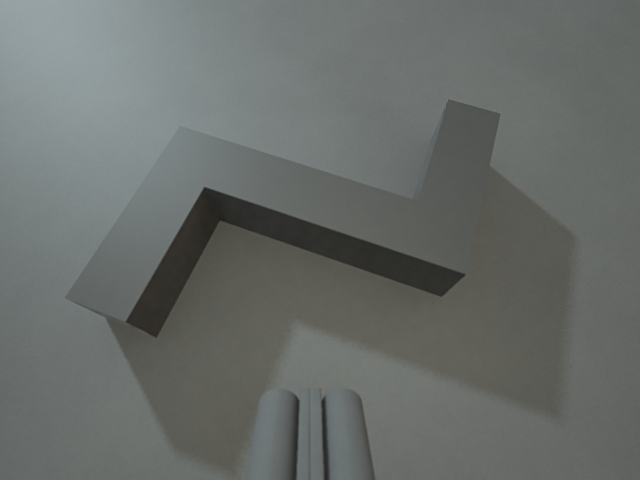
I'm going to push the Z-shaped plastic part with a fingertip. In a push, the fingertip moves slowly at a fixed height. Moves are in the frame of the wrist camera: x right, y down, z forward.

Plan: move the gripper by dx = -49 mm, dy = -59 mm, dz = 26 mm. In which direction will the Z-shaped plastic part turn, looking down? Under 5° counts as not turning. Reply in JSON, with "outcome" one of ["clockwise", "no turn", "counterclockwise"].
{"outcome": "clockwise"}

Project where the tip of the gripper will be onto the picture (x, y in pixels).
(148, 174)

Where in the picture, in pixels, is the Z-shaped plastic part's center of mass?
(311, 211)
